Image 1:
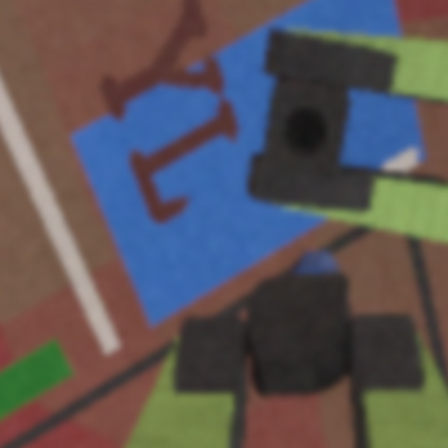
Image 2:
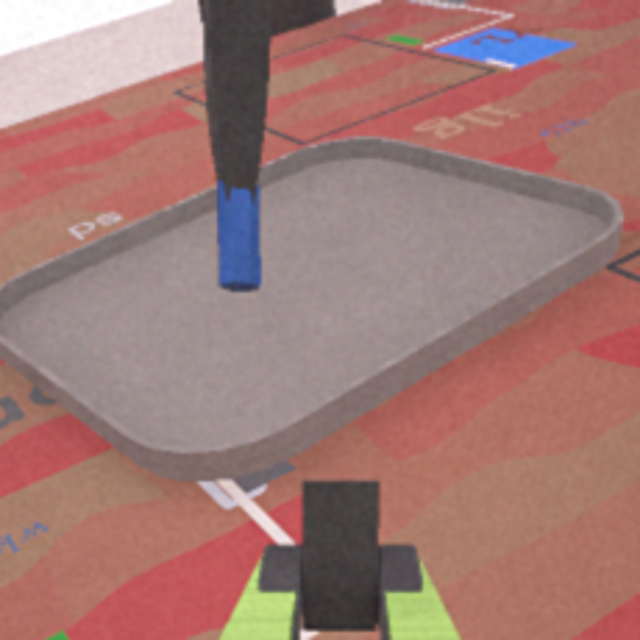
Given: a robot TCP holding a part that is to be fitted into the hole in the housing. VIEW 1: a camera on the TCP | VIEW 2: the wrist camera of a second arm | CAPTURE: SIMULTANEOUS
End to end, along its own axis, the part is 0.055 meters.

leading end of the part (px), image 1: [315, 272]
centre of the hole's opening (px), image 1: [305, 132]
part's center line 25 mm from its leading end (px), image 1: [305, 311]
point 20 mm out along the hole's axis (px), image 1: [303, 146]
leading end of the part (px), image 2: [239, 287]
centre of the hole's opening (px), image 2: [340, 480]
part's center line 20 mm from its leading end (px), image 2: [237, 139]
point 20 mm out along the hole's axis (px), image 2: [341, 350]
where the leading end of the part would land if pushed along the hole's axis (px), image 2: [244, 480]
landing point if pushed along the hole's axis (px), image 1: [316, 236]

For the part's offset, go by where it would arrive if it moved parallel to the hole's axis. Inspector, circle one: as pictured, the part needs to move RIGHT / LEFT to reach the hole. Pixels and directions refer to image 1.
Left

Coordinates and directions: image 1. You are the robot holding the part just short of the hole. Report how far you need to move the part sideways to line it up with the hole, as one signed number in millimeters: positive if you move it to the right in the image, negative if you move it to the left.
-2 mm

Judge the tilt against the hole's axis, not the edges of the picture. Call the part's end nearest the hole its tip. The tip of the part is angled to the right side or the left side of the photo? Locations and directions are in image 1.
It is angled to the right side.

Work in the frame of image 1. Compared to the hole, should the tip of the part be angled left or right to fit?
Left.

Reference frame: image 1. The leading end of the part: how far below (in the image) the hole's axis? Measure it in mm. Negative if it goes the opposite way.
16

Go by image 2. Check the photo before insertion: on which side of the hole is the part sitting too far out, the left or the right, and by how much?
The left, 15 mm

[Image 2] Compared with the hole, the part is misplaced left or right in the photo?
Left
